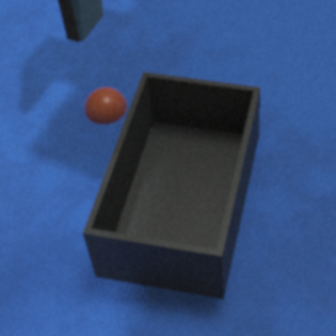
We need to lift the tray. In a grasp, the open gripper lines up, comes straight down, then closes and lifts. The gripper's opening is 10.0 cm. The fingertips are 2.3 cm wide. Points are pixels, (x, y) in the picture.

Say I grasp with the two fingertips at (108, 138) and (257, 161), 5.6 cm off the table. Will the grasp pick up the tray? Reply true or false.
false
